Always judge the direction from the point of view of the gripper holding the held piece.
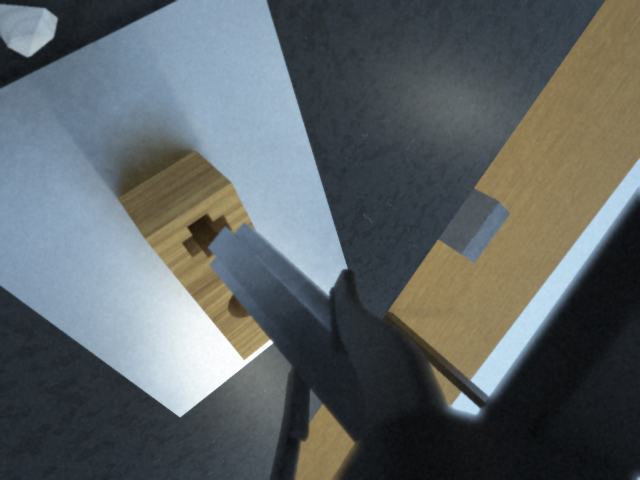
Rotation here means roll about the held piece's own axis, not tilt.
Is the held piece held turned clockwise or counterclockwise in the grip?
Clockwise

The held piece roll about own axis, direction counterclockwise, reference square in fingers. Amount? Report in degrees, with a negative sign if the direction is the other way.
-22
